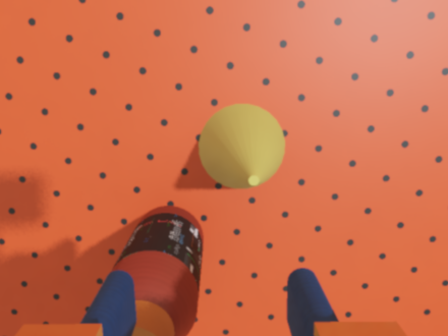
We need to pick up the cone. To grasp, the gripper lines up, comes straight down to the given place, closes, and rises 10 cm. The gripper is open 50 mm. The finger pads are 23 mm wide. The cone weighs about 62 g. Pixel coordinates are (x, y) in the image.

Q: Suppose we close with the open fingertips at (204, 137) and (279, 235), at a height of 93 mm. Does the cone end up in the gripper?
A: No
